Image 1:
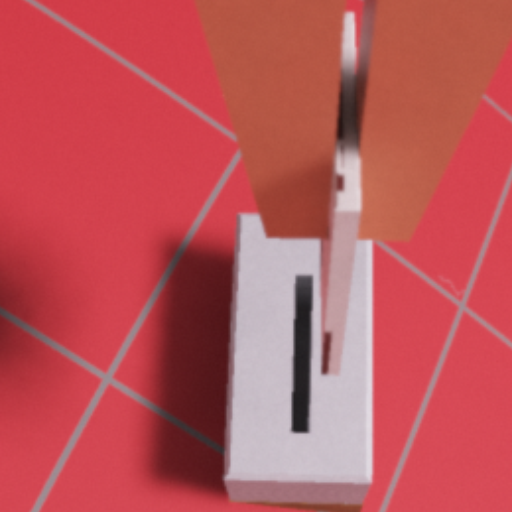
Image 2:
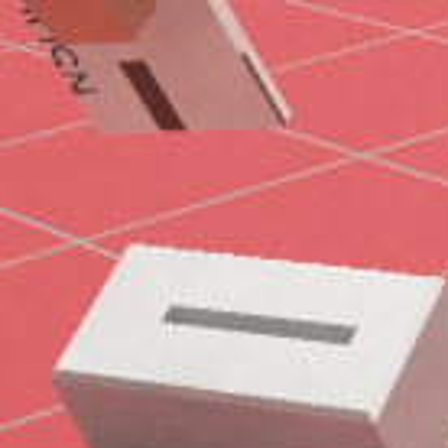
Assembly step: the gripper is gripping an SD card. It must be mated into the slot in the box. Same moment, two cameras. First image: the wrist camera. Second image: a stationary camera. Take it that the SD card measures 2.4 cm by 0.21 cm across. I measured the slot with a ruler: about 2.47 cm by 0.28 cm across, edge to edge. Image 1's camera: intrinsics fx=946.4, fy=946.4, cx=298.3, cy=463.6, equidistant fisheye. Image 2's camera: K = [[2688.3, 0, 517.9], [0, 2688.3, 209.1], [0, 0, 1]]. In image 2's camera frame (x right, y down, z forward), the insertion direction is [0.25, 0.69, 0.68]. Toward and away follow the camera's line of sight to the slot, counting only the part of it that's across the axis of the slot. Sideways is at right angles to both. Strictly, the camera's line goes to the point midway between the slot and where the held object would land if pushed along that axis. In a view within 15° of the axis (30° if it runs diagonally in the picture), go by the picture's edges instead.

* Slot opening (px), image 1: x=302, y=351
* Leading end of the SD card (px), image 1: x=329, y=284
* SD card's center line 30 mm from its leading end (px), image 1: x=344, y=115
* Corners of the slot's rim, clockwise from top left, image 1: x=295, y=274, x=313, y=275, x=310, y=433, x=290, y=432
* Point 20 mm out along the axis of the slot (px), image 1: x=305, y=299
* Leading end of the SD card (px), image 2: x=195, y=125
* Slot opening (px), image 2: x=258, y=324
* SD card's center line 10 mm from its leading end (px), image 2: x=152, y=56
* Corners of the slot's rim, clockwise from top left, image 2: x=170, y=304, x=358, y=327, x=349, y=345, x=160, y=322
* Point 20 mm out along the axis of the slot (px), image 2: x=199, y=202
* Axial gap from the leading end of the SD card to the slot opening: 29 mm
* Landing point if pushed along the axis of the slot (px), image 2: x=280, y=308
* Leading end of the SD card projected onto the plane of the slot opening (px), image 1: x=320, y=362

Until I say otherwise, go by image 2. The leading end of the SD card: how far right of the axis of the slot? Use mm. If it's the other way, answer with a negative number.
3

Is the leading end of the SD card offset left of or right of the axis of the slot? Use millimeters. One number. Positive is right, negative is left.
3

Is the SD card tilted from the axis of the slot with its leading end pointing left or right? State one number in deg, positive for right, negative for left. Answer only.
6

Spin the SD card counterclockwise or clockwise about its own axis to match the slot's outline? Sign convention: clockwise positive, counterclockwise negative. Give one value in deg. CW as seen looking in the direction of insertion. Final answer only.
1

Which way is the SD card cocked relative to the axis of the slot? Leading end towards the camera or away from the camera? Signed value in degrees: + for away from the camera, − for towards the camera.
-5

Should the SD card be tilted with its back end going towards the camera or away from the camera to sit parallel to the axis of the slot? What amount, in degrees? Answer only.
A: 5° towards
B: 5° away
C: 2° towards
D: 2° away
A

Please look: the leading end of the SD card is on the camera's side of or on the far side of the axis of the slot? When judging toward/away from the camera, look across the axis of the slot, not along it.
Far side

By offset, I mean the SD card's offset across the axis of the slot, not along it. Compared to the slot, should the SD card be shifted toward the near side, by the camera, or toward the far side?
Toward the near side, 1 mm.

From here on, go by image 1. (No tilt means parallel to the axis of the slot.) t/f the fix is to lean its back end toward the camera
true

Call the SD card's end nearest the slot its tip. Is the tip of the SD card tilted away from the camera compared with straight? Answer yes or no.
no
